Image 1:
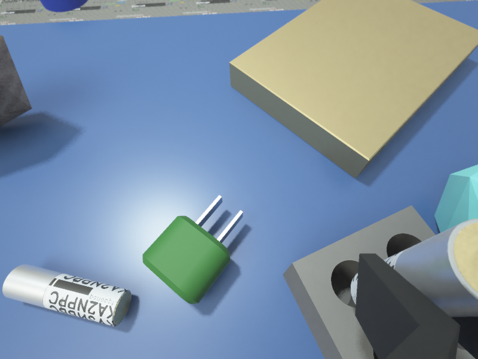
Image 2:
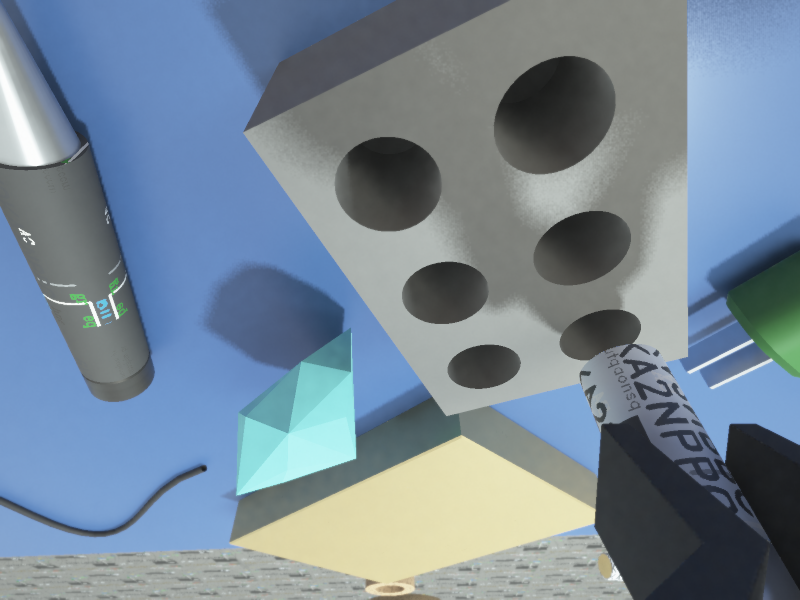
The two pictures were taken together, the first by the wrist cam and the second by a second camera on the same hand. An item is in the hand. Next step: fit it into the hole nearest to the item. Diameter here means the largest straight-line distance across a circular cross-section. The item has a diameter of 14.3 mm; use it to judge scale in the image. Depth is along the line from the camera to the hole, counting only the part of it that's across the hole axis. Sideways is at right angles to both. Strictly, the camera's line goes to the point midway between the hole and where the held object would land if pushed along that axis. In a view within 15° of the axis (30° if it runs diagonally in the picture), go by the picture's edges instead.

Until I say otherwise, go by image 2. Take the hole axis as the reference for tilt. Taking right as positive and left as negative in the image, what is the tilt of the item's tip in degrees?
-2°

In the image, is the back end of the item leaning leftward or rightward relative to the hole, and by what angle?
Rightward, 2°

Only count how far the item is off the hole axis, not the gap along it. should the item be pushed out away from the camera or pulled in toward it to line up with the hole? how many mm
pushed out away from the camera, 4.4 mm

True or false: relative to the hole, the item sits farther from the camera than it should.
False
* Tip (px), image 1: [373, 292]
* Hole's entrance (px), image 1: [353, 283]
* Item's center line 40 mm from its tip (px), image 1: [457, 272]
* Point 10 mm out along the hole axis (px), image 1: [364, 279]
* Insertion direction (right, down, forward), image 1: [0.02, 0.46, 0.89]
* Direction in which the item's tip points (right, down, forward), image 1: [0.05, 0.46, 0.89]
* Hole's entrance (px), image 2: [599, 336]
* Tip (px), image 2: [618, 367]
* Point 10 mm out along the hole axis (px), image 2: [617, 377]
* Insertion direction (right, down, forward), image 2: [-0.02, -0.70, 0.71]
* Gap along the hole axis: 11.0 mm
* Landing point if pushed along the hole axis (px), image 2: [598, 322]
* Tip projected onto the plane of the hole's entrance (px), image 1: [360, 295]
